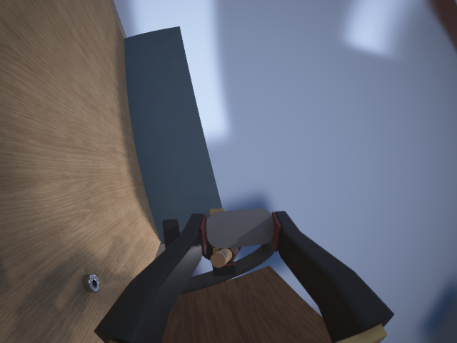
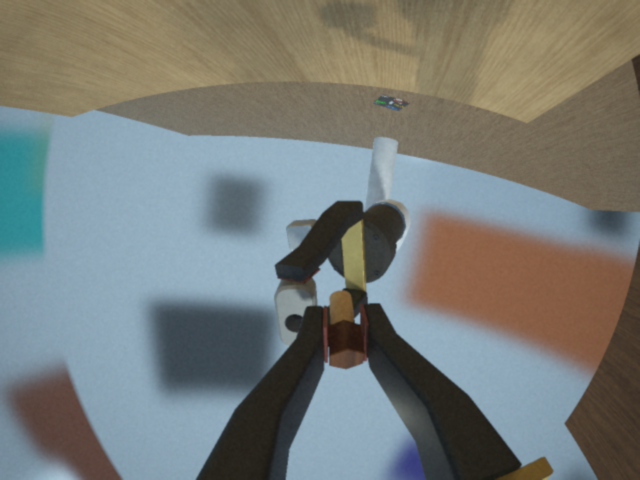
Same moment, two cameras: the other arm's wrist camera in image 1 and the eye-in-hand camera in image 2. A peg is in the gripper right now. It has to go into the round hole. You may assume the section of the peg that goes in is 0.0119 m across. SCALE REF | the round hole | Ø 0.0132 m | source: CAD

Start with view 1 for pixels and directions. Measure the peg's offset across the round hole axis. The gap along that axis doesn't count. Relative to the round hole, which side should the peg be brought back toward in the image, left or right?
Right

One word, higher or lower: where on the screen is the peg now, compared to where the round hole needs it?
lower

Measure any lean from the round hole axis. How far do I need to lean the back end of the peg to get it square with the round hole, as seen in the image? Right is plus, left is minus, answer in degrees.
-19°
